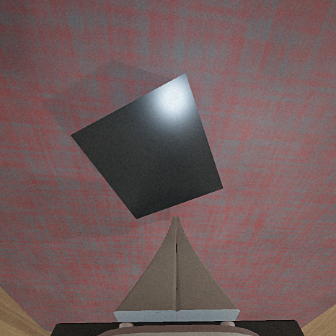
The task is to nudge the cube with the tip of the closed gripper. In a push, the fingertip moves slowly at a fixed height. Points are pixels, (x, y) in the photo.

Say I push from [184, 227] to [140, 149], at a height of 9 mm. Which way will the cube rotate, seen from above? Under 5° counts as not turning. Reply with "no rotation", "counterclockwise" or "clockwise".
clockwise
